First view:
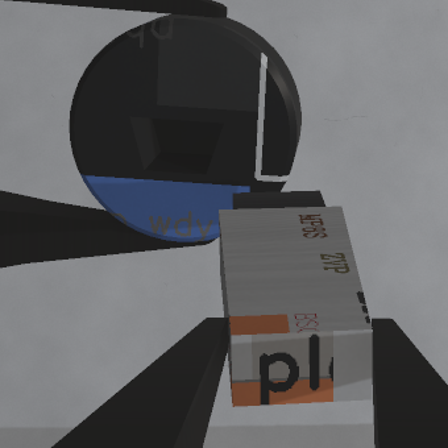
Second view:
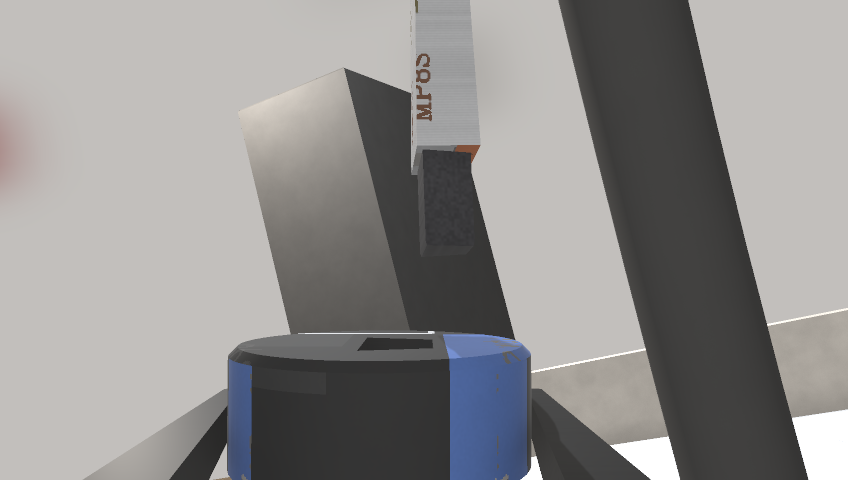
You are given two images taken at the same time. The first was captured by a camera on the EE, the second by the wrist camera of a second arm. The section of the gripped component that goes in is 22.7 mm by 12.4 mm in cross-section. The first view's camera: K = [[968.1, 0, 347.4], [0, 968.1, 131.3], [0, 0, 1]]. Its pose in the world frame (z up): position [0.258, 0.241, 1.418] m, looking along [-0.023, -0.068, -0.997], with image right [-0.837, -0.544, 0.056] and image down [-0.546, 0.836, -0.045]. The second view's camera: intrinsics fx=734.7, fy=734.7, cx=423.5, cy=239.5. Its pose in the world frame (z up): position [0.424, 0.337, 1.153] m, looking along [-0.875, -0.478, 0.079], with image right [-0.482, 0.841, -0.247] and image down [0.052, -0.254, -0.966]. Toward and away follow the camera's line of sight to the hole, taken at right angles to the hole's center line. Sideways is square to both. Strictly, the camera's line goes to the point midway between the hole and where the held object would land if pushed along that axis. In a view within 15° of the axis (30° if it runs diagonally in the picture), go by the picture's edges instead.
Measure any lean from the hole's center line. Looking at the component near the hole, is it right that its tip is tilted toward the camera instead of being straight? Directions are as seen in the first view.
No

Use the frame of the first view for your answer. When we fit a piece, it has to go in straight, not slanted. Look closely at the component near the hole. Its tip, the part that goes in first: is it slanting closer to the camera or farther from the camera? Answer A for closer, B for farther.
B

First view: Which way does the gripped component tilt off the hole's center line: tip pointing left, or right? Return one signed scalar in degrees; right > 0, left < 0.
-6

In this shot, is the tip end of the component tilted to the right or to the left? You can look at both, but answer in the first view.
It's tilted to the left.

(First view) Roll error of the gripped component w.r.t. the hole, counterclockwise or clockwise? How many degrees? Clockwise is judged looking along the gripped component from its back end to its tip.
Counterclockwise, 4°

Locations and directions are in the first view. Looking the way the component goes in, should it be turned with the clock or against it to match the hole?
With it

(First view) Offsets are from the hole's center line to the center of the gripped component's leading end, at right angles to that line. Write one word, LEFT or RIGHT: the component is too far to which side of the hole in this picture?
RIGHT

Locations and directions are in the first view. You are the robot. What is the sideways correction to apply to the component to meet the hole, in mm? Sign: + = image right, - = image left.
-32 mm
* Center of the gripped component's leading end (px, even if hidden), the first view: [276, 213]
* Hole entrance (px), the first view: [176, 146]
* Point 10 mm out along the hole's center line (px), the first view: [169, 154]
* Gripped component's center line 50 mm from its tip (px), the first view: [286, 274]
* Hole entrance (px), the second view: [397, 343]
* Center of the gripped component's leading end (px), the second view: [446, 250]
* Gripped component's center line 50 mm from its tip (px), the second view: [439, 65]
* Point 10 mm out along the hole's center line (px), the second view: [397, 296]
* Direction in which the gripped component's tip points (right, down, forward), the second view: [0.03, 0.99, -0.15]
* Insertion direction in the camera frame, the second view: [0.00, 1.00, -0.03]
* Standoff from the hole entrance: 20 mm
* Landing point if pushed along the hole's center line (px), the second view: [447, 330]
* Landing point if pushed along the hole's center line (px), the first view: [282, 193]

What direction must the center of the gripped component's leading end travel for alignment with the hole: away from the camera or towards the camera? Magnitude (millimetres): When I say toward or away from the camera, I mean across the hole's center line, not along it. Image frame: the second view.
Towards, 30 mm

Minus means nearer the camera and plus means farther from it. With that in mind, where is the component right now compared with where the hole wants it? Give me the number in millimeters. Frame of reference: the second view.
+30 mm
